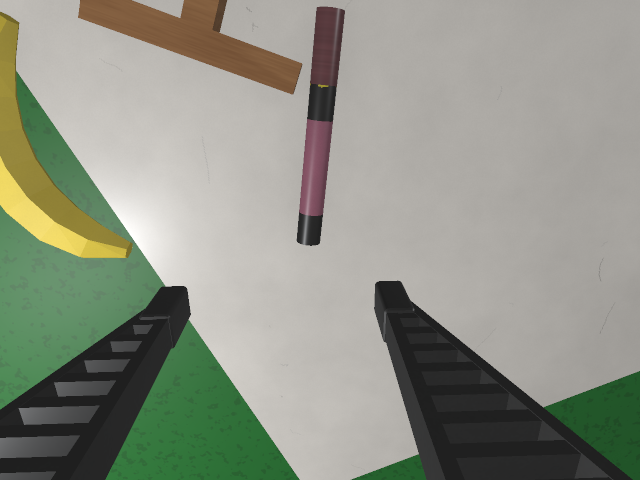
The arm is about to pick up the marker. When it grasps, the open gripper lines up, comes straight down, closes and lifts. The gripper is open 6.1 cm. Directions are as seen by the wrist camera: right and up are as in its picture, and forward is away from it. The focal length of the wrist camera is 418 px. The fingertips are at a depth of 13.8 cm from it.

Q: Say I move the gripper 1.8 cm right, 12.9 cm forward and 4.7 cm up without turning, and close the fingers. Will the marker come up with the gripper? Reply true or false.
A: false

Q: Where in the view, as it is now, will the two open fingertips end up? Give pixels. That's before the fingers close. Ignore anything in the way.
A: [281, 198] and [377, 196]

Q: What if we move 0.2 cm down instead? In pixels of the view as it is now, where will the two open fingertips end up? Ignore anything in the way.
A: [189, 306] and [374, 301]

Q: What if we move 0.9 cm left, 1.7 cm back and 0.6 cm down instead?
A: [139, 329] and [349, 323]

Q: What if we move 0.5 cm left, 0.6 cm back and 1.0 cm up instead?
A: [168, 270] and [362, 266]

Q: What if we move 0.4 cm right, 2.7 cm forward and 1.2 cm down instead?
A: [219, 320] and [374, 316]

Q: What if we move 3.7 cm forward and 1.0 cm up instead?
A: [217, 263] and [362, 260]

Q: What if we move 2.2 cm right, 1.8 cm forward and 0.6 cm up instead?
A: [263, 277] and [426, 273]

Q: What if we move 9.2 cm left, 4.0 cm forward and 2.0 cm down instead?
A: [2, 335] and [147, 331]
